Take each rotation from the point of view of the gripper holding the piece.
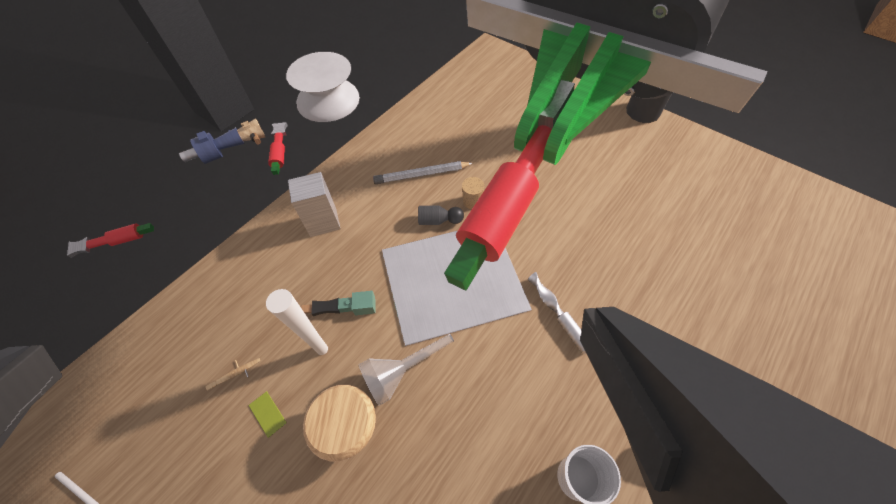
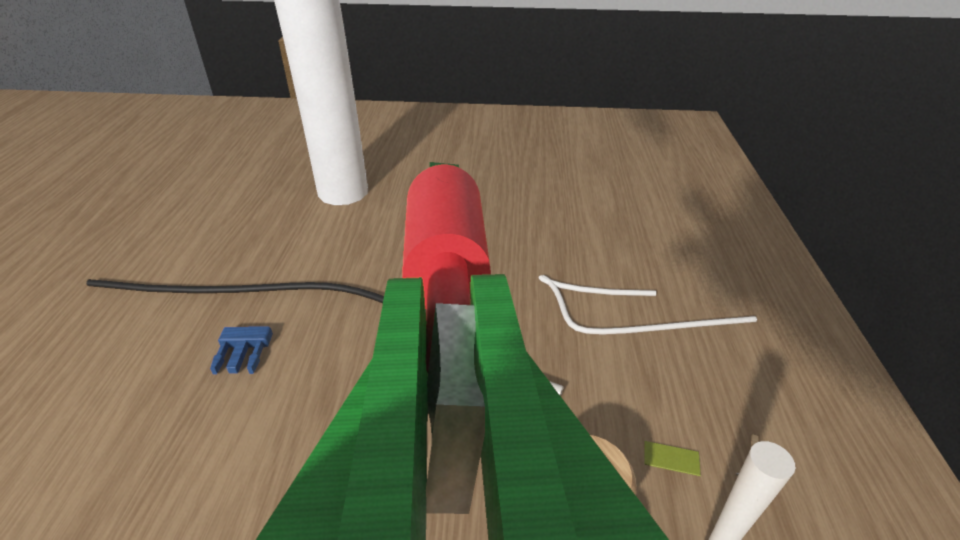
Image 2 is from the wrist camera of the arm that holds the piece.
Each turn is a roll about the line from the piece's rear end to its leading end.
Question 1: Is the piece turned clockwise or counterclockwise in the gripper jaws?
Clockwise
